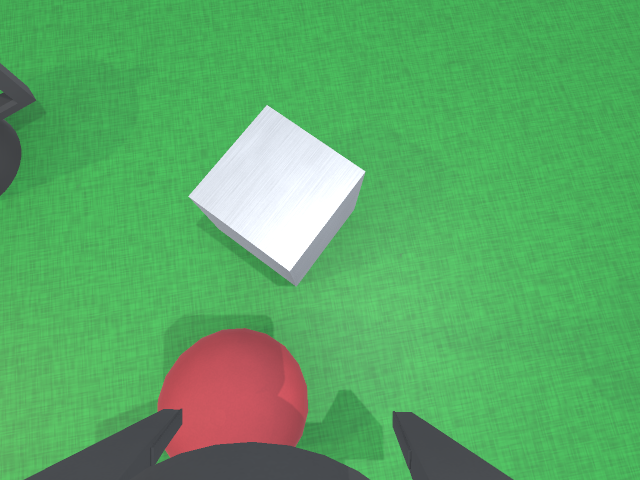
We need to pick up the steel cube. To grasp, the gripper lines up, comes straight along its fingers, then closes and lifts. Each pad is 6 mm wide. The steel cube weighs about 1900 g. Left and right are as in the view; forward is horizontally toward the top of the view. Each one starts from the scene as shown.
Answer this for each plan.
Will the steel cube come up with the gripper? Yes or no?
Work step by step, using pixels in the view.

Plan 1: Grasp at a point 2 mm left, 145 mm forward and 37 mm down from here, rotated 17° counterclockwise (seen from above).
Open fingertips: (224, 128) and (360, 93)
Their height above the table: 56 mm
Way in: clear.
The fingers overlap it by 7 mm from their tips.
They meet a corner or a slope.
That's too steep for friction to hold.
Answer: No

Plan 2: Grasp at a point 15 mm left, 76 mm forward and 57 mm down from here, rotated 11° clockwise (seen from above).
Open fingertips: (204, 230) and (338, 258)
Their height above the table: 36 mm
Way in: clear.
The fingers overlap it by 28 mm from their tips.
They meet a corner or a slope.
That's too steep for friction to hold.
Answer: No
